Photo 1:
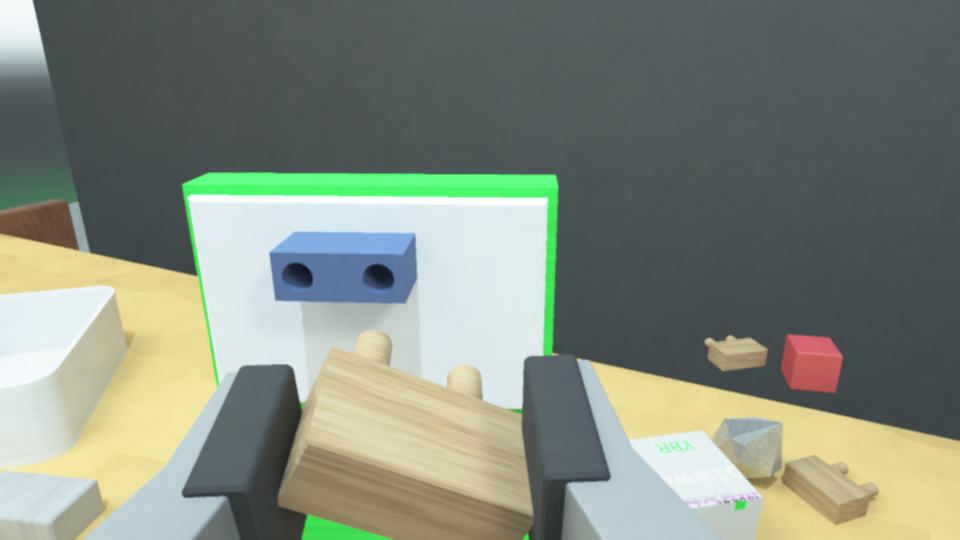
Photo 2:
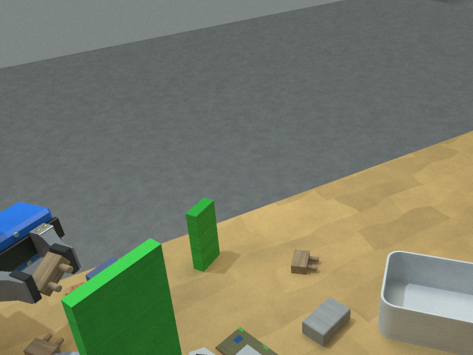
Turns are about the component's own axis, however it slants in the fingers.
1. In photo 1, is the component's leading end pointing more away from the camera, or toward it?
away
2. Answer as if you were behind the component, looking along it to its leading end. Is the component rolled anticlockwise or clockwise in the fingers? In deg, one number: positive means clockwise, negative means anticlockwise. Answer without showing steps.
+28
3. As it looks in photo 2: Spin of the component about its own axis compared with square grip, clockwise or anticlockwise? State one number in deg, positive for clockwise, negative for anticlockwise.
-28
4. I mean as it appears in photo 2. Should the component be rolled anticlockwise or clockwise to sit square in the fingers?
clockwise
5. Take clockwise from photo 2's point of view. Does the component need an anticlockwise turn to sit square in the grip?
no
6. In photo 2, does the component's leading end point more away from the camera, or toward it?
toward
